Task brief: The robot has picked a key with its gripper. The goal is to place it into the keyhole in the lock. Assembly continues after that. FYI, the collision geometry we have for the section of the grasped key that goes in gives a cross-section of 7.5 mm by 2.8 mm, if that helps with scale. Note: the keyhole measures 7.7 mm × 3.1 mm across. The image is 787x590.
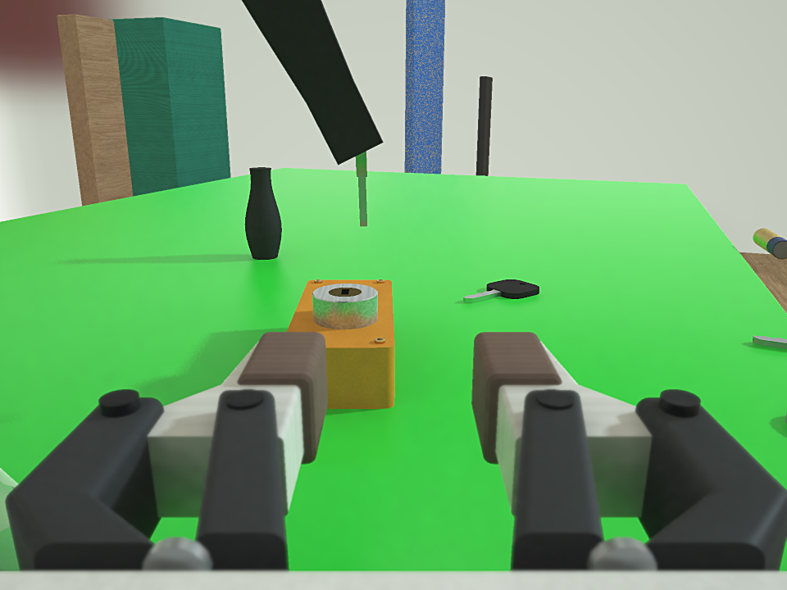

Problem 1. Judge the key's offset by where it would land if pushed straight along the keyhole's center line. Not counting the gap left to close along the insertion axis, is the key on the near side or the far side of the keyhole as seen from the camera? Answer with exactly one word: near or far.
near

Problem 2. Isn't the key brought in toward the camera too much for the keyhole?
Yes

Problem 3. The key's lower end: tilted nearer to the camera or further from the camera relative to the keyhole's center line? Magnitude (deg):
Further, 8 degrees
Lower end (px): (363, 225)
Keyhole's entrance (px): (345, 292)
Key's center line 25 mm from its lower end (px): (361, 159)
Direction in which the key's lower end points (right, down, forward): [0.01, 0.91, 0.41]
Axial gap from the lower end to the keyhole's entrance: 29 mm
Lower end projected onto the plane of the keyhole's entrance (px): (364, 299)
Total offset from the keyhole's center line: 13 mm
